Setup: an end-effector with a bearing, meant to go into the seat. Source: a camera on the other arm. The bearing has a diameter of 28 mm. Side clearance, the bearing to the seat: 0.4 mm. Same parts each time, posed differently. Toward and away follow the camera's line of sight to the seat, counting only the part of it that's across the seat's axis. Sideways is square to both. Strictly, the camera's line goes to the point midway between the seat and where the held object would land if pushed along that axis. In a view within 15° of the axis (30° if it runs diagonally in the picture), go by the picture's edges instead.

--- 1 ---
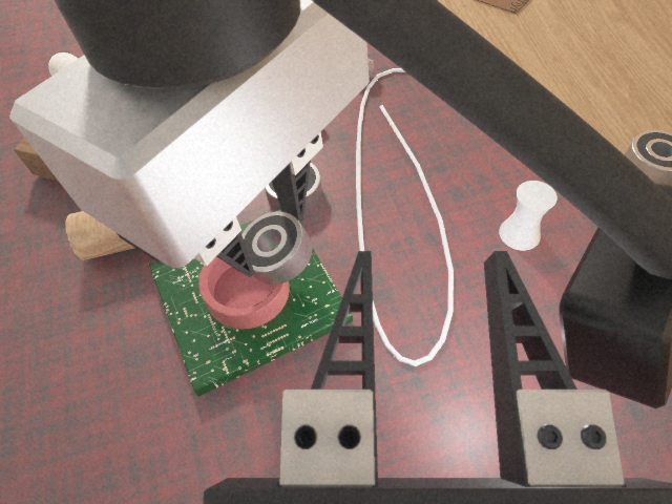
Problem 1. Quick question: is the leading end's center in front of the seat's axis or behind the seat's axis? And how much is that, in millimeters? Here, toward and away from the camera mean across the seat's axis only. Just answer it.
behind, 2 mm
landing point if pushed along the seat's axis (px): (281, 259)

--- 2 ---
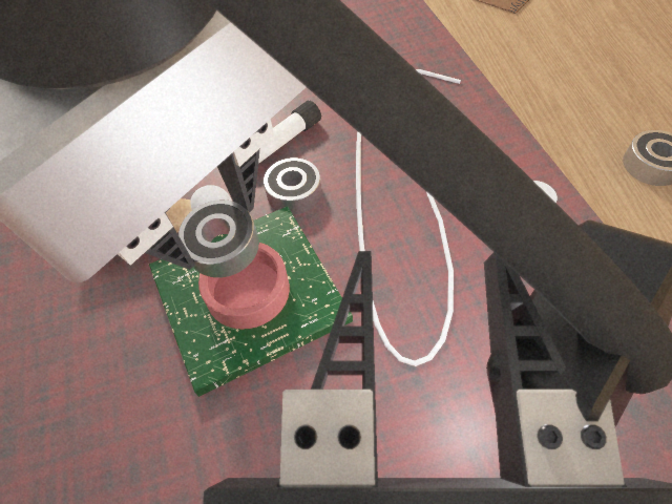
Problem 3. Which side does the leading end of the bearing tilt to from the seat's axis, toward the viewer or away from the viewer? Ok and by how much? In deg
away, 3.1°
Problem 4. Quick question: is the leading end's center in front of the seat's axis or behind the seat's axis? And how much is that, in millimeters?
behind, 5 mm
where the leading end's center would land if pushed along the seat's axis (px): (233, 269)

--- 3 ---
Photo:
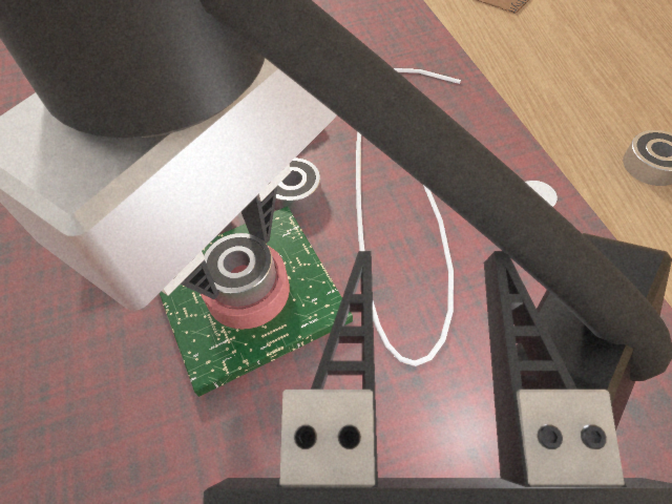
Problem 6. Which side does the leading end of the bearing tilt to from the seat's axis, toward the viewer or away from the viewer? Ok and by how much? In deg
0.0°
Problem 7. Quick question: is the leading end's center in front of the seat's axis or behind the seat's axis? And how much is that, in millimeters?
0 mm
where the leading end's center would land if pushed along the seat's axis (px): (242, 276)

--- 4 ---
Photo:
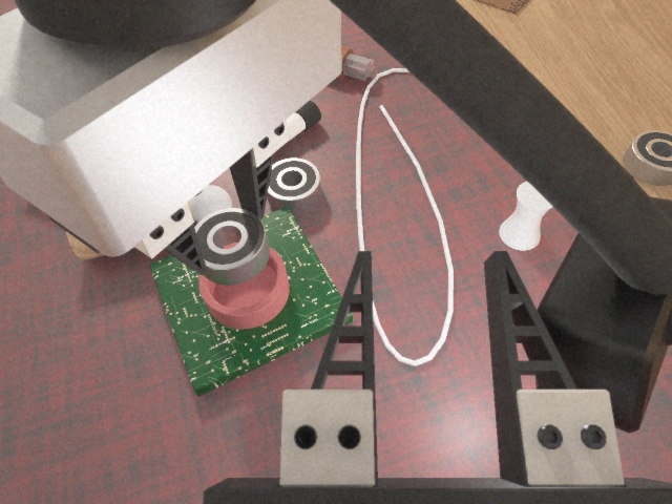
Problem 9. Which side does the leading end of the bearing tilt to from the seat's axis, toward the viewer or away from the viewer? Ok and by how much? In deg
toward, 0.2°
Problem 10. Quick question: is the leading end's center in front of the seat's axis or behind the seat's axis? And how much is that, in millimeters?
0 mm
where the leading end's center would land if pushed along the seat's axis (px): (242, 276)
